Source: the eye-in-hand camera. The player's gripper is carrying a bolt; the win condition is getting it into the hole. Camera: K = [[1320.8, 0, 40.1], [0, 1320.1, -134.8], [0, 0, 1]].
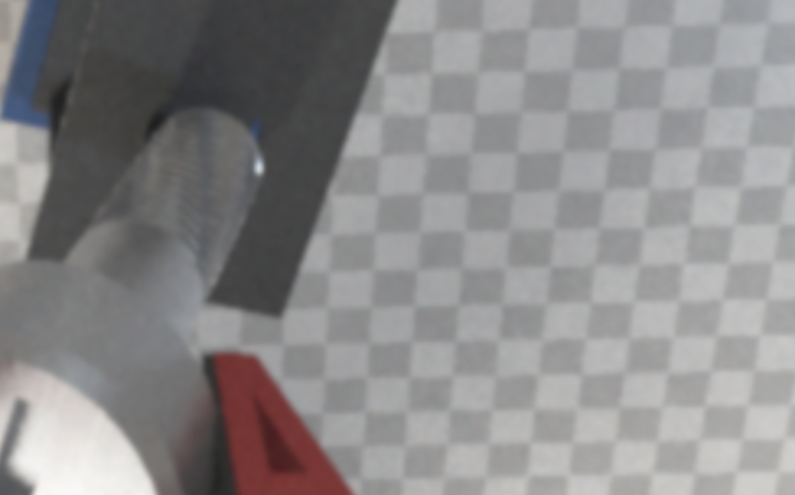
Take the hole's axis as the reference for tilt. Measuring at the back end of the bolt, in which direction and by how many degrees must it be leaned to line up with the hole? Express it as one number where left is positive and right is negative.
-16°

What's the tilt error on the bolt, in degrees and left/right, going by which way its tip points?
16° right

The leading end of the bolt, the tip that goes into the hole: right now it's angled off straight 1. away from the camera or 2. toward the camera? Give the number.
1

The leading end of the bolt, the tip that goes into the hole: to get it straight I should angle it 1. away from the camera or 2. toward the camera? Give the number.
2
